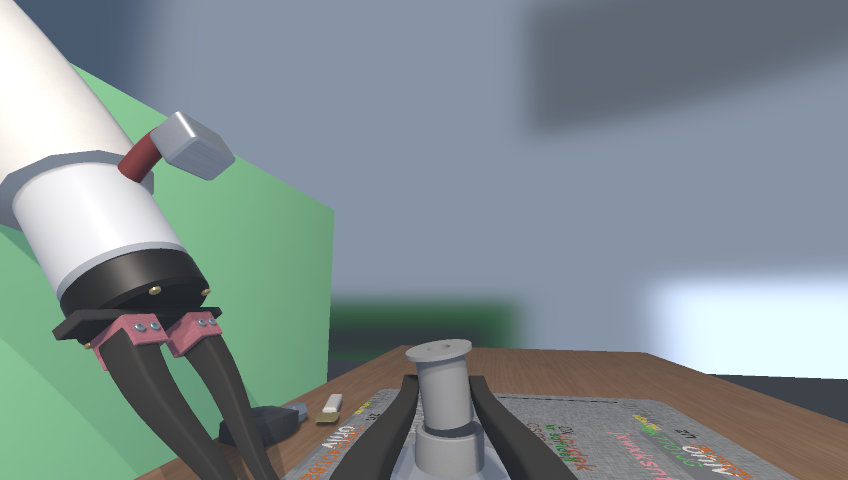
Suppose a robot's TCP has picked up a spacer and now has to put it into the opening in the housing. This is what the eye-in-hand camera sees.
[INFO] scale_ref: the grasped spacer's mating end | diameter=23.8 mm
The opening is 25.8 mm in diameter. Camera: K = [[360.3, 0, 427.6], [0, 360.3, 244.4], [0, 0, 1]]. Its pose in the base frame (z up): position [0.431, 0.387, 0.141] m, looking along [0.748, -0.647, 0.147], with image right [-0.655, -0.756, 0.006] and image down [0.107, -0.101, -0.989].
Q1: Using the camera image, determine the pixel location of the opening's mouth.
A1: (449, 427)
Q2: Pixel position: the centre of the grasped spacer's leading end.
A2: (449, 417)
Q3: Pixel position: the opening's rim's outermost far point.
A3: (449, 418)
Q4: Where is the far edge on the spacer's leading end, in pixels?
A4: (448, 407)
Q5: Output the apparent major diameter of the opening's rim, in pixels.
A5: 56
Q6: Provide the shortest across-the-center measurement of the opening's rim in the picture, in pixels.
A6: 20
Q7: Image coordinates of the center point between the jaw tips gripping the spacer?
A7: (443, 379)
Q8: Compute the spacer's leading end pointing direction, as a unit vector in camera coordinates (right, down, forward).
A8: [0.15, 0.99, -0.06]
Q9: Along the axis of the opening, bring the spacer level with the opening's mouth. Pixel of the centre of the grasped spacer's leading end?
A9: (449, 424)
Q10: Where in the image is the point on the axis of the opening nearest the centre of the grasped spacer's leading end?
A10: (449, 420)
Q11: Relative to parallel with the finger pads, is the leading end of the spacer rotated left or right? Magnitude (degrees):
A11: 9 deg right
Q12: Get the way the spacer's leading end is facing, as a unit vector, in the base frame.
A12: [-0.04, -0.18, -0.98]
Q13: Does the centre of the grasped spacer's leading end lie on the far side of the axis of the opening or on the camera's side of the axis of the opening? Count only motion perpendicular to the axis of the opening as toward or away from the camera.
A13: far side
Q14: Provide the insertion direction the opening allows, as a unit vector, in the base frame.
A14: [0.00, 0.00, -1.00]
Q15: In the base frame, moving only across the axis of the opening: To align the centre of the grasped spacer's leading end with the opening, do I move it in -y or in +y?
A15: +y
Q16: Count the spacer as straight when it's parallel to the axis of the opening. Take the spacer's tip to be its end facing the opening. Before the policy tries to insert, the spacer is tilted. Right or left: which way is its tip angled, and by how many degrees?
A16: Right, 9 degrees
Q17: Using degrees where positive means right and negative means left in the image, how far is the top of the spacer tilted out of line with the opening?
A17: -9°
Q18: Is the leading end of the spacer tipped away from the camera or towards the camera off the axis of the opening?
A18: away
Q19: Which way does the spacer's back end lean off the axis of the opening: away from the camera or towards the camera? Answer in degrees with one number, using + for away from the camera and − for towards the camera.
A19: -6
